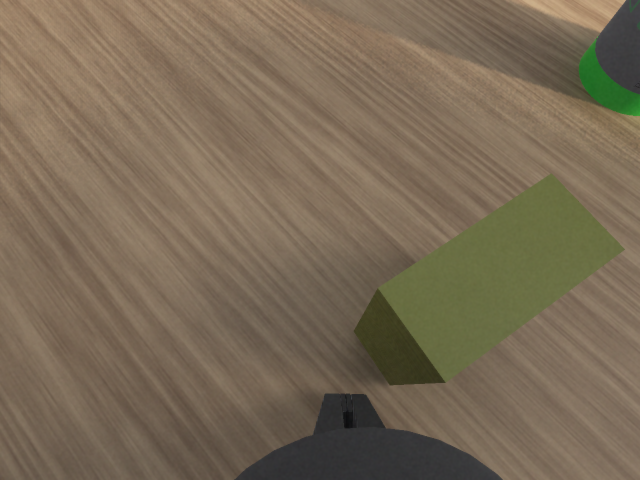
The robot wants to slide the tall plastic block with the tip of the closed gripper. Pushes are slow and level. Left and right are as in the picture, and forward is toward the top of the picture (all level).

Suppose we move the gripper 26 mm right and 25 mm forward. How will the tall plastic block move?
It slides along with almost no turn.
